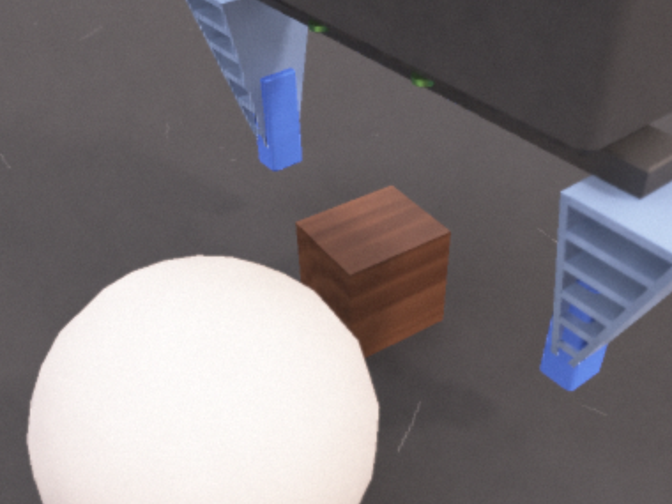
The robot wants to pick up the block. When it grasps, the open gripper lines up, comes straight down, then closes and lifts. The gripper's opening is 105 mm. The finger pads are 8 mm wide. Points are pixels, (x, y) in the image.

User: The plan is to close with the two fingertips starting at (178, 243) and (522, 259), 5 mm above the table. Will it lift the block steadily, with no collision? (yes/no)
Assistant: no
